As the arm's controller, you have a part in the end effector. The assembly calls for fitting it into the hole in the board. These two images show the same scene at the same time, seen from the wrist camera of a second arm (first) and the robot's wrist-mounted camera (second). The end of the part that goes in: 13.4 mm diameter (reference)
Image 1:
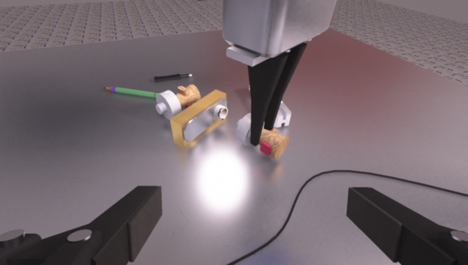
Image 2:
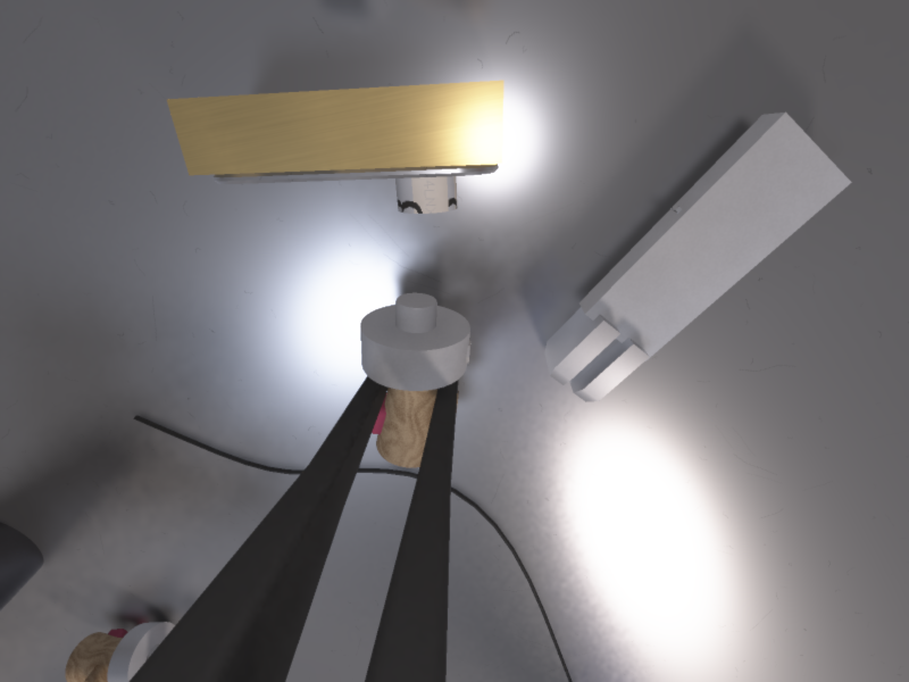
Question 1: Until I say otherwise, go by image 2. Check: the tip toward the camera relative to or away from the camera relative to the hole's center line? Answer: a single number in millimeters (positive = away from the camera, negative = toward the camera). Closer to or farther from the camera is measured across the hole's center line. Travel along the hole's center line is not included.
0
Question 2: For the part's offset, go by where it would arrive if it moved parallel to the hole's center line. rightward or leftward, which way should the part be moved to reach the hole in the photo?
rightward
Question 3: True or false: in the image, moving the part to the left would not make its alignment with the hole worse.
False
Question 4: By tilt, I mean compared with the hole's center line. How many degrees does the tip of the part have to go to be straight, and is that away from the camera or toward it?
2°, away from the camera
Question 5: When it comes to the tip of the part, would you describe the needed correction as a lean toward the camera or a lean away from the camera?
Away
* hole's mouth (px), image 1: [223, 113]
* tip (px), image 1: [239, 123]
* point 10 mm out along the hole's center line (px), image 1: [230, 116]
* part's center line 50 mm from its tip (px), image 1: [275, 144]
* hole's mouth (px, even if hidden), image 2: [427, 209]
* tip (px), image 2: [416, 300]
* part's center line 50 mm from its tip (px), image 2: [413, 423]
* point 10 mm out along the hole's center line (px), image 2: [430, 243]
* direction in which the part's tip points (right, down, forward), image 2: [0.07, -0.88, -0.46]
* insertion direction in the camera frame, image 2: [-0.04, -0.90, -0.44]
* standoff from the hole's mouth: 28 mm
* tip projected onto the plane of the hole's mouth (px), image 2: [409, 210]
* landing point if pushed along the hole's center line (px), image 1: [221, 115]
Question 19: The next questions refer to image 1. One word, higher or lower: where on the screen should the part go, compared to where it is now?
higher
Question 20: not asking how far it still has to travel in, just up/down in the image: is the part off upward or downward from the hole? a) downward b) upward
a
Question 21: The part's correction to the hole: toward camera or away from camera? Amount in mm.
Away from camera, 5 mm.
